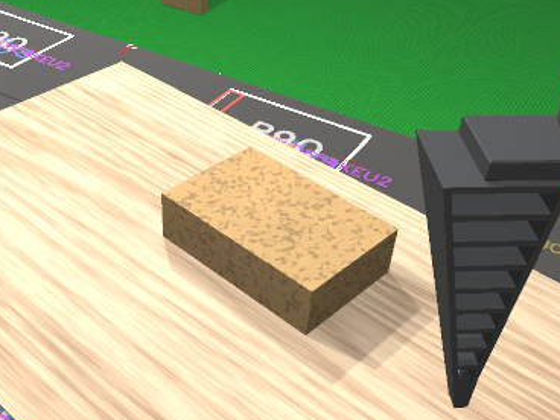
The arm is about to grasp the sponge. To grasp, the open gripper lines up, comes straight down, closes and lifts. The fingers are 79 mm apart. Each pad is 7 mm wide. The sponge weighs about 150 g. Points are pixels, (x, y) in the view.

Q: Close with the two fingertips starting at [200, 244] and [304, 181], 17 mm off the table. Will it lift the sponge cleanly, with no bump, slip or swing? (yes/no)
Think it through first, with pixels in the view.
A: Way in: clear.
The fingers overlap it by 11 mm from their tips.
Width at the pads: 64 mm
Once gripped, the pads press on it head-on.
Weight: about 150 g
Center of mass: [275, 232], 17 mm horizontally from the middle of where it's gripped
The pads can hold that.
Answer: yes
